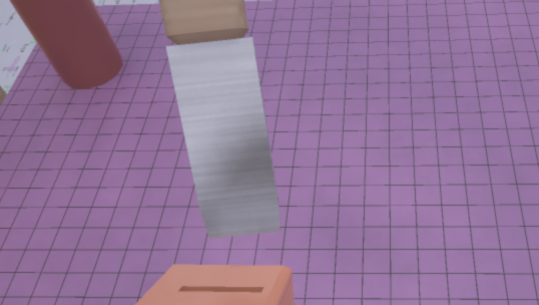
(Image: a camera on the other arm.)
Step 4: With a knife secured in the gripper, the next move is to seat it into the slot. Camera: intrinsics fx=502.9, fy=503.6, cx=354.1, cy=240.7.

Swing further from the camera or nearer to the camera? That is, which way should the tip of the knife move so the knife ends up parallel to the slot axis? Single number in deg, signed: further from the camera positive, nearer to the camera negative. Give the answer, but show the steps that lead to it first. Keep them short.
If it were straight, the knife would be seen about 70° from end-on
It's seen about 74° from end-on
Its tail end leans 74 - 70 = 4° further from the camera, so its tip points nearer to the camera
So: 4
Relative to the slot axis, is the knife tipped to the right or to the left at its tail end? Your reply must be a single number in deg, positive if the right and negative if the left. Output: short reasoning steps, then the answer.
Tip at (244, 234)
50 mm back along its center line: (209, 39)
If it were straight, that would be at (224, 37)
The difference has a component of 14.9 px to the left
At about 4.29 px/mm, that's 14.9 / 4.29 = 3.5 mm
Its tail end leans asin(3.5 / 50) = 4° that way, so its tip points to the right
So: -4
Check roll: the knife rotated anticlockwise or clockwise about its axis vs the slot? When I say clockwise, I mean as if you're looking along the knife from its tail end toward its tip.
anticlockwise
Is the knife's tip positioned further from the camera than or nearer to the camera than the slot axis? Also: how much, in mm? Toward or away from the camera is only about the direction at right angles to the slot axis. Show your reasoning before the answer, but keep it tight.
Tip at (244, 234), slot at (221, 289)
Gap along the axis ≈ 10.7 mm
Pushed straight in, it lands at (248, 269)
Its miss has a component of 15.7 px further from the camera
Scale that way ≈ 1.56 px/mm
Offset = 15.7 / 1.56 = 10.1 mm
So: further, 10.1 mm
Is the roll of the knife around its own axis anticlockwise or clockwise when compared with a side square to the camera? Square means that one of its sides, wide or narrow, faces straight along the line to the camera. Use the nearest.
clockwise
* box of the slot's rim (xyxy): [177, 286, 264, 292]
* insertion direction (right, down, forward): [0.02, 0.93, 0.37]
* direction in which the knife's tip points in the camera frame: [0.10, 0.94, 0.32]
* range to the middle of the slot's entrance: 13.6 cm
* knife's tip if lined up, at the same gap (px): (216, 251)
